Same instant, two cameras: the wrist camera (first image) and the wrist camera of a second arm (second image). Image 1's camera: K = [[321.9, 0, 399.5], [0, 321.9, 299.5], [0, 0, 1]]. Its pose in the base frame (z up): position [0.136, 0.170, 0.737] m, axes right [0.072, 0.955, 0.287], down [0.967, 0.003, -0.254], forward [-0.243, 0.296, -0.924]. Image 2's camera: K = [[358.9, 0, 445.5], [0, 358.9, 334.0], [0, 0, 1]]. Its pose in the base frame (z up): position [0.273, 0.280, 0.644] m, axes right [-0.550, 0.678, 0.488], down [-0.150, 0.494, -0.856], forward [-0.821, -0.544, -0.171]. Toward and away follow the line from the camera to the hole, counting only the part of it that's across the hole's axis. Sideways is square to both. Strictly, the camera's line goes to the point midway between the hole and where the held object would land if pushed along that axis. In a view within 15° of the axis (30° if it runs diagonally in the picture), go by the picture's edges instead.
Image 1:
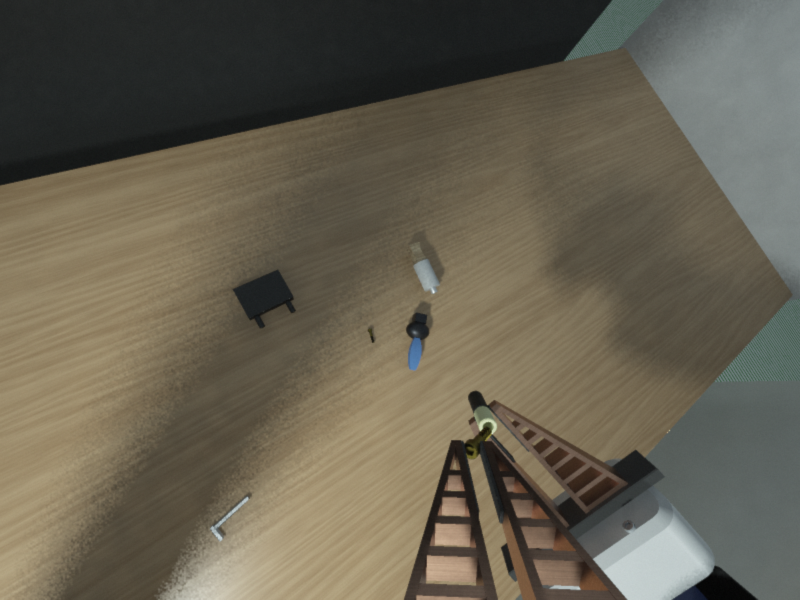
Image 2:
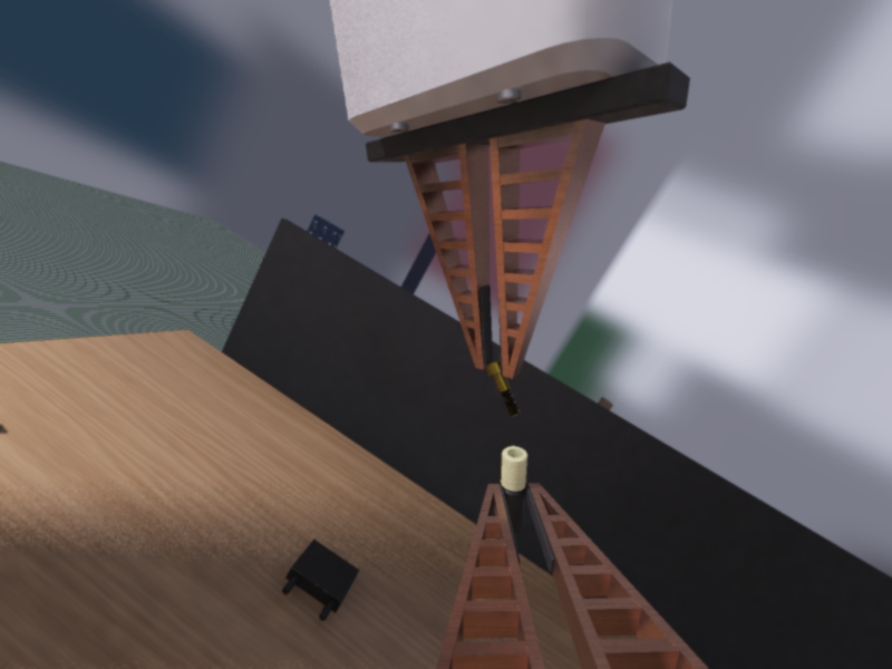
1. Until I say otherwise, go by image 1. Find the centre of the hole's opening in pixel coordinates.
(488, 426)
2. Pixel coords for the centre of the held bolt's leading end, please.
(487, 431)
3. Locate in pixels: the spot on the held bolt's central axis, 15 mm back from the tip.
(473, 447)
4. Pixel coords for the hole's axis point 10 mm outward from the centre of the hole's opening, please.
(493, 440)
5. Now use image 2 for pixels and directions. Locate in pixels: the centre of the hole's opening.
(514, 453)
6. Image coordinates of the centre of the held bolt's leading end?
(515, 415)
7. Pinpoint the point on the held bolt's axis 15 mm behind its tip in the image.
(497, 372)
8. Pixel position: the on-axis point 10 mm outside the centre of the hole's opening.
(516, 425)
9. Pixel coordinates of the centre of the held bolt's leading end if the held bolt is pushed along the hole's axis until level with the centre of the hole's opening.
(513, 443)
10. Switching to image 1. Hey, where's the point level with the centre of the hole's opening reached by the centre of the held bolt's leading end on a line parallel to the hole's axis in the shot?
(481, 417)
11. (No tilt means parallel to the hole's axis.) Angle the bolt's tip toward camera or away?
toward
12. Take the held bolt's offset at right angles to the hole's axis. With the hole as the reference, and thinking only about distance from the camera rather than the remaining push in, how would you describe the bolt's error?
Closer to the camera than the target
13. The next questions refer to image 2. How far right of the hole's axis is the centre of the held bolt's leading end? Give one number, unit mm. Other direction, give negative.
0
